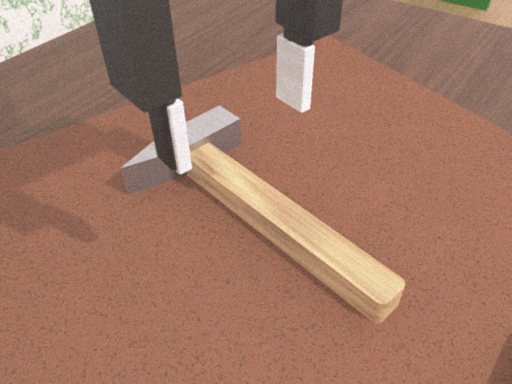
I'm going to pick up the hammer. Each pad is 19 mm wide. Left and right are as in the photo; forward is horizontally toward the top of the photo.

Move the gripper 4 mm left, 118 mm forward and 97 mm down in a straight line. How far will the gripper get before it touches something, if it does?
About 128 mm
